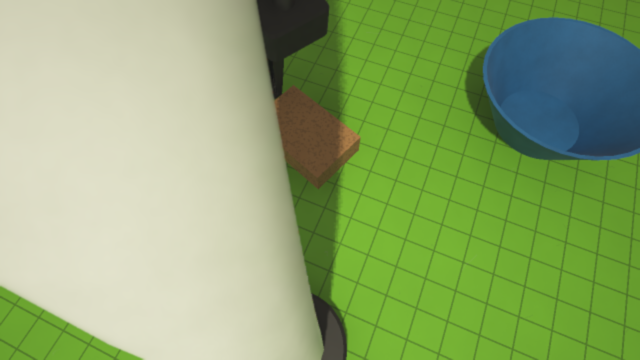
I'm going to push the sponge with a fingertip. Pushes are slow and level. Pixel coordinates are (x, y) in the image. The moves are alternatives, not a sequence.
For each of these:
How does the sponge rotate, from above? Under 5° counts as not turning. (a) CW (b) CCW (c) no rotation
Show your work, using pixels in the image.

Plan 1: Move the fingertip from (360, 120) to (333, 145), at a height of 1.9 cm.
Center of mass: (305, 135)
Looking along the push, its line passes 3.1 cm left of the center of mass.
Pushing on the left turns it clockwise.
Answer: a

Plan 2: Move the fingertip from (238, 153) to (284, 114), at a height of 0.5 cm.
Center of mass: (305, 135)
Looking along the push, its line passes 4.0 cm left of the center of mass.
Pushing on the left turns it clockwise.
Answer: a

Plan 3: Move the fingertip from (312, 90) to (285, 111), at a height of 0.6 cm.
Center of mass: (305, 135)
Looking along the push, its line passes 4.1 cm right of the center of mass.
Pushing on the right turns it counterclockwise.
Answer: b

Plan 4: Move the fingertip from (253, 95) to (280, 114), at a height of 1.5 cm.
Center of mass: (305, 135)
Looking along the push, its line passes 0.2 cm left of the center of mass.
That leaves almost no lever to turn it.
Answer: c

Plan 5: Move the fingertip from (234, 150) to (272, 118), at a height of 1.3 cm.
Center of mass: (305, 135)
Looking along the push, its line passes 4.0 cm left of the center of mass.
Pushing on the left turns it clockwise.
Answer: a
